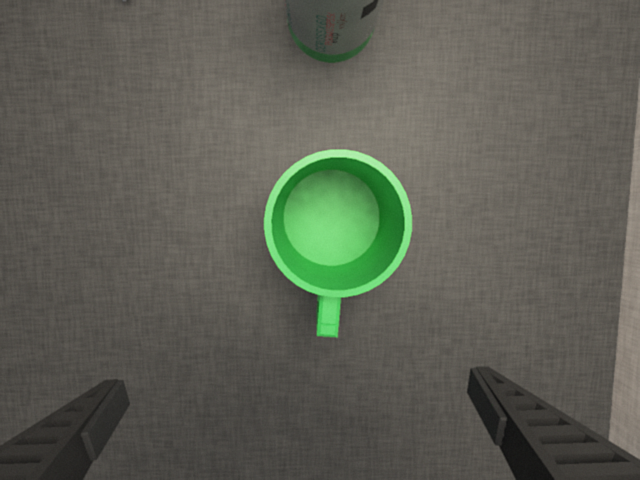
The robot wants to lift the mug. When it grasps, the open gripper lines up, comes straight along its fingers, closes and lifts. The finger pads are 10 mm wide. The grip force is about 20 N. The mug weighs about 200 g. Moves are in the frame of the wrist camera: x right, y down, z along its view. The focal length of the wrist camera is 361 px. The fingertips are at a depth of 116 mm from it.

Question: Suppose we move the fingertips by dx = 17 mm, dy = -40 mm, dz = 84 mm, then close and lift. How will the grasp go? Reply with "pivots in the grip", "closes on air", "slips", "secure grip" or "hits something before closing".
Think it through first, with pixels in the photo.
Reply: Open fingertips: (240, 254) and (437, 248)
Their height above the table: 74 mm
Way in: clear.
The fingers overlap it by 9 mm from their tips.
Width at the pads: 73 mm
Once gripped, the pads press on it about 20° from head-on.
Weight: about 200 g
Center of mass: (332, 229)
The pads can hold that.
Answer: secure grip

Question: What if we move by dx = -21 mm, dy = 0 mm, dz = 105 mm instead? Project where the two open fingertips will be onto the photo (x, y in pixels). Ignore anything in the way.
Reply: (184, 319) and (362, 313)
